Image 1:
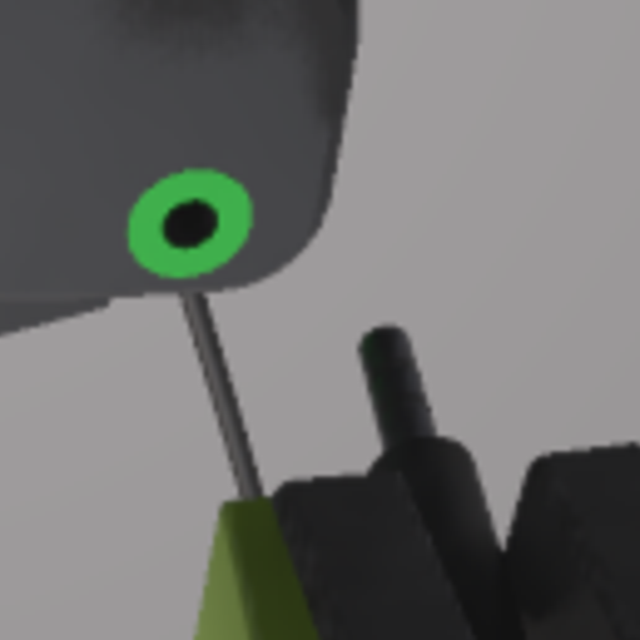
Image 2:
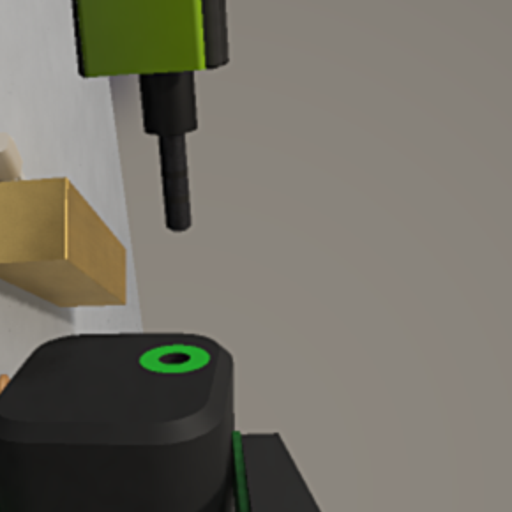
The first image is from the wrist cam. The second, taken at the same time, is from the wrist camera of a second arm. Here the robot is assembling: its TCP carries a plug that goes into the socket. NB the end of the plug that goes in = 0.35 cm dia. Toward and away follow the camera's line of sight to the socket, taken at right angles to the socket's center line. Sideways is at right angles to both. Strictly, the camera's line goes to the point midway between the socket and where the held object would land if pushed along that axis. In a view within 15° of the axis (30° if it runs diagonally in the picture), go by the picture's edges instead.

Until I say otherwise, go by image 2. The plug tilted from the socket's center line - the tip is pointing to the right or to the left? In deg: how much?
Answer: 1° right
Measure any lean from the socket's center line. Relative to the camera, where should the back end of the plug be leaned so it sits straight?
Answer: Away from the camera
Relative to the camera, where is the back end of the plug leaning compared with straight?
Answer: Toward the camera
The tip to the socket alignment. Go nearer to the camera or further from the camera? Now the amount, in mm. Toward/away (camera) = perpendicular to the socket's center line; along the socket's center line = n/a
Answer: 9.5 mm nearer
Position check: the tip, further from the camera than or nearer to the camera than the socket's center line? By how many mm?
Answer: 9.5 mm further
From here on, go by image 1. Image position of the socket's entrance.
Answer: [189, 224]
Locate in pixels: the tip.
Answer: [382, 341]
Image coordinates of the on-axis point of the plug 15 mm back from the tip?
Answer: [422, 490]
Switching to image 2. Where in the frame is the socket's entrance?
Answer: [174, 358]
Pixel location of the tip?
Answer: [179, 228]
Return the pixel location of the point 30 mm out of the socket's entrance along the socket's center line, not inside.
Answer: [160, 126]
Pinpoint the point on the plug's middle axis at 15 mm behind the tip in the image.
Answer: [170, 121]
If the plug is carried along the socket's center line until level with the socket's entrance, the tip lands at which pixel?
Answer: [184, 332]
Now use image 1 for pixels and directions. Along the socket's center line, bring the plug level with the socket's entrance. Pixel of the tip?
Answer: [318, 218]
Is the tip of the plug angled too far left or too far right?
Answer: Too far right
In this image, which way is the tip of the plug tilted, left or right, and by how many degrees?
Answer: Right, 7 degrees
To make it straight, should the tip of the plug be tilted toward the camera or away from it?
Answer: The tip should be tilted 4° toward the camera.
